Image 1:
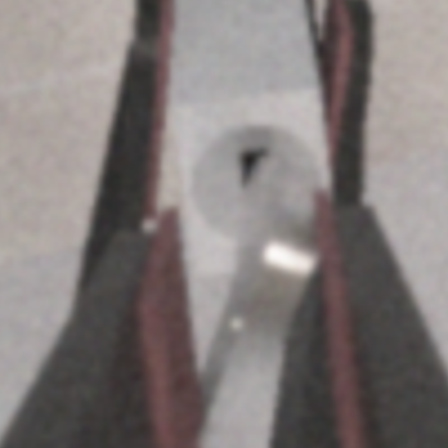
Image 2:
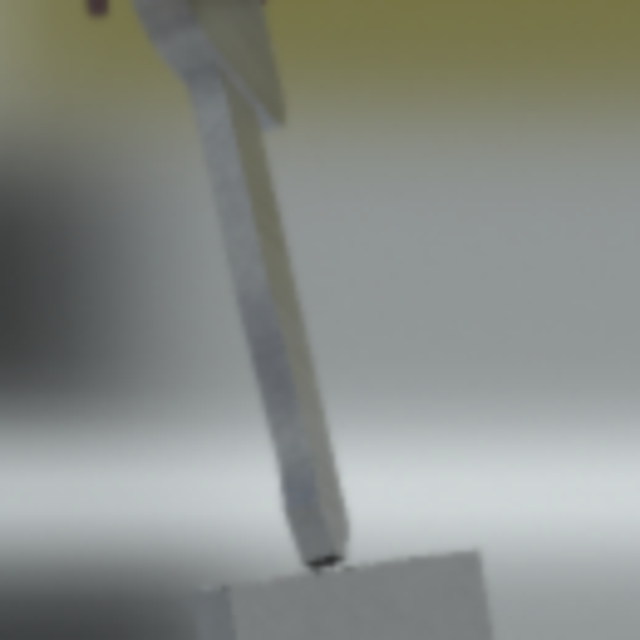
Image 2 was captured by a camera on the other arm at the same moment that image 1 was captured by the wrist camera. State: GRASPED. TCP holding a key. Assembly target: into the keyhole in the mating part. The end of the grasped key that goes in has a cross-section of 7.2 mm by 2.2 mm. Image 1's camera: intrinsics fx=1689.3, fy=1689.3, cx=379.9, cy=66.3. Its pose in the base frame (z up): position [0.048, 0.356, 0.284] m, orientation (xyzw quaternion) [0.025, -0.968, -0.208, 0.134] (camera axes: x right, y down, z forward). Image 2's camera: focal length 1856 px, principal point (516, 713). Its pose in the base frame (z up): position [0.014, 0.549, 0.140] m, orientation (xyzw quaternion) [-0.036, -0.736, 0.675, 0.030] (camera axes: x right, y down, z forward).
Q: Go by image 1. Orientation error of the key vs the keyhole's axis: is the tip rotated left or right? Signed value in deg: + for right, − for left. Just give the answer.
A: 1
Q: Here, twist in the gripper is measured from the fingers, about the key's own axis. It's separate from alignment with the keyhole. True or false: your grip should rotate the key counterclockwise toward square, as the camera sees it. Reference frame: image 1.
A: True
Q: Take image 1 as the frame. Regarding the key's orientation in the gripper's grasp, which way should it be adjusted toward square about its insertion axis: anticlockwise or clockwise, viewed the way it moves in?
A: Anticlockwise
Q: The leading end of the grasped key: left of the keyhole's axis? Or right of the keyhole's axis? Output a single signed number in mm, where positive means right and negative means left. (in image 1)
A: 0.0
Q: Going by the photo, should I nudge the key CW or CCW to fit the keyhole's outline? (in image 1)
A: Nudge it 26° CCW.
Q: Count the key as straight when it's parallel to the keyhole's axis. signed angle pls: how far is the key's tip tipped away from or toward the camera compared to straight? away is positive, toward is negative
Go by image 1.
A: +16°
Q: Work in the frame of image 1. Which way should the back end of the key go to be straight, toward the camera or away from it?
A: Away from the camera, by 16°.
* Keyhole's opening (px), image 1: (257, 184)
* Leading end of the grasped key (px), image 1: (257, 187)
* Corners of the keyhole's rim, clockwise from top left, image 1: (238, 151), (266, 148), (275, 217), (247, 220)
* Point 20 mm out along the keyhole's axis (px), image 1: (266, 290)
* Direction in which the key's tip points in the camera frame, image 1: [-0.07, -0.14, 0.99]
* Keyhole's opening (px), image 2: (325, 571)
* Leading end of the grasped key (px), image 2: (324, 562)
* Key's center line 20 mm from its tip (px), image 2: (257, 260)
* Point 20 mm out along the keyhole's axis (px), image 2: (272, 240)
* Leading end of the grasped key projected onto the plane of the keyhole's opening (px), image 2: (326, 571)
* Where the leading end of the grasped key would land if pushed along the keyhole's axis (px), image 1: (257, 184)
